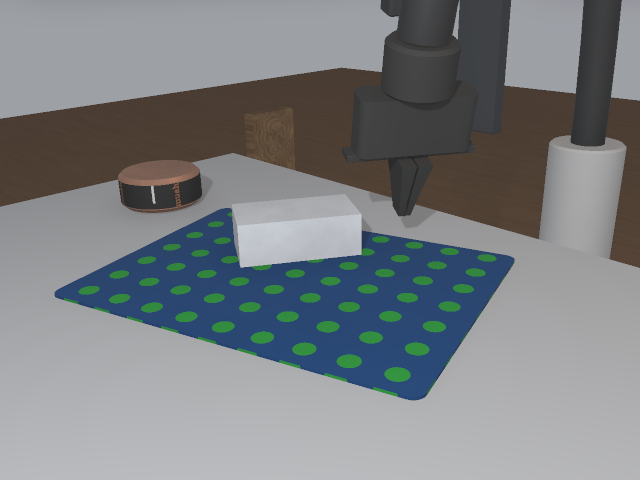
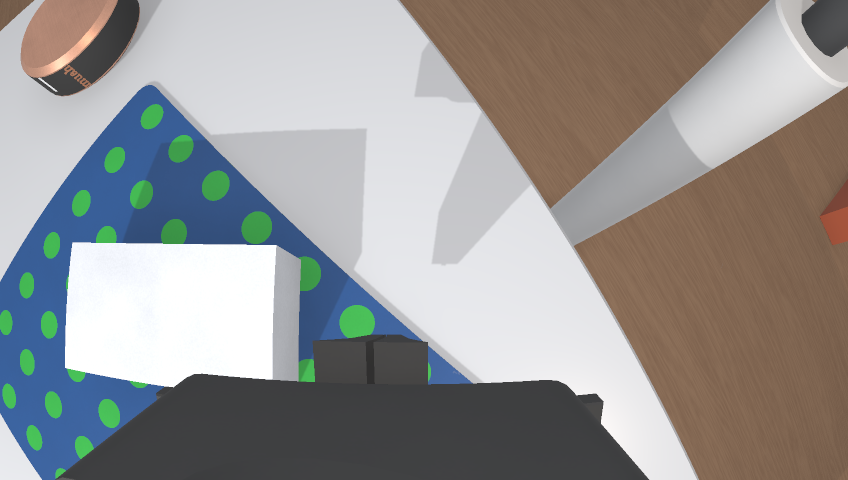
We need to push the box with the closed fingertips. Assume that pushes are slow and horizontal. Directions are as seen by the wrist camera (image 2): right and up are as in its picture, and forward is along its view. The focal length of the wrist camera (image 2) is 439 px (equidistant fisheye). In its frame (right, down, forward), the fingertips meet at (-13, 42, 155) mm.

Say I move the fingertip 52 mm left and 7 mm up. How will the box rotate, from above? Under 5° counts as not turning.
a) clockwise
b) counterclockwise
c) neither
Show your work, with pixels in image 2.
The push goes from (386, 355) to (250, 333).
In image 2, it goes mostly left.
The center of mass is at (176, 315). Projected to the push's height, it's at (163, 314).
The push's line passes through the center of mass.
Pushing left, through the center of mass, slides it with almost no turn.
Answer: c

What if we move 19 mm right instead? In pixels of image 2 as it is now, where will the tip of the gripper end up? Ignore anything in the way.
(439, 355)

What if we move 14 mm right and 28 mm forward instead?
(424, 337)
